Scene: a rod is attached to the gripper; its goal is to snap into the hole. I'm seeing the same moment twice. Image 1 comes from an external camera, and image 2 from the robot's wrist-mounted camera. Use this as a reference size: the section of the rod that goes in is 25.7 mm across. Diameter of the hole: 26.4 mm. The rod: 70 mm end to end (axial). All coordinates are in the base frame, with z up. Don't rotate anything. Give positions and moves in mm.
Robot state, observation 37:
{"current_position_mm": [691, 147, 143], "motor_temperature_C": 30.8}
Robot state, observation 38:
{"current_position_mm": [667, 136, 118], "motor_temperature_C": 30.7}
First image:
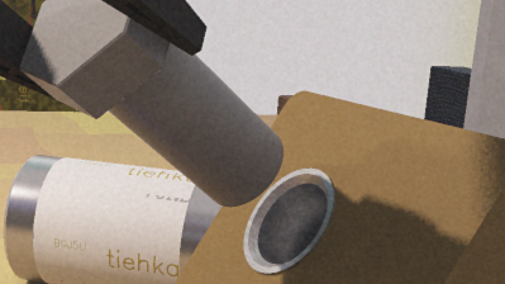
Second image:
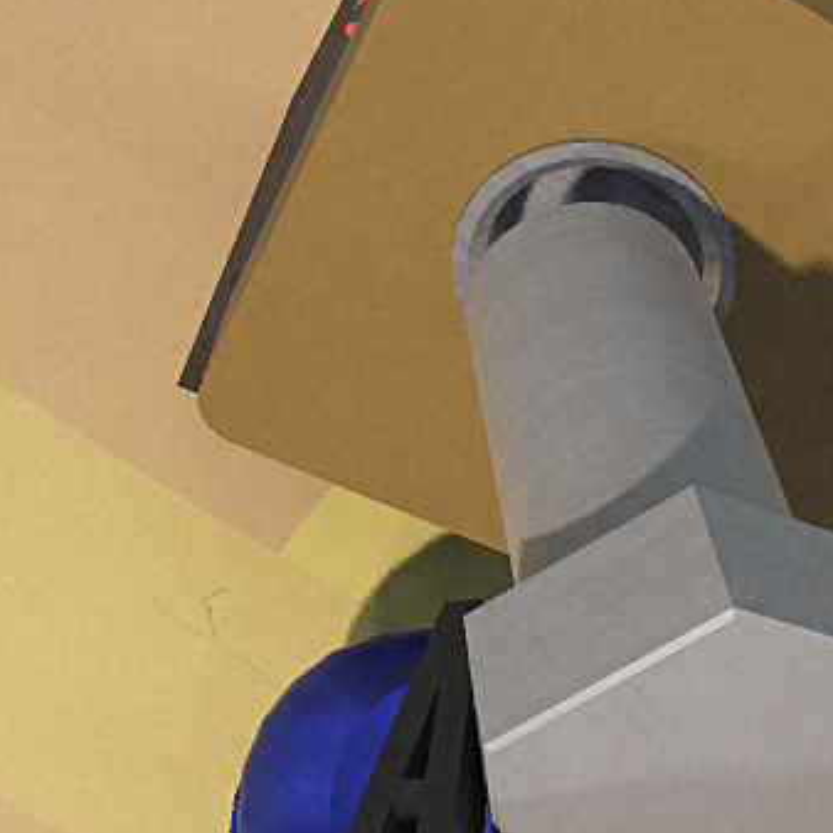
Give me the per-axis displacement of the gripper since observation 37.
[-24, -11, -25]

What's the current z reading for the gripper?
118
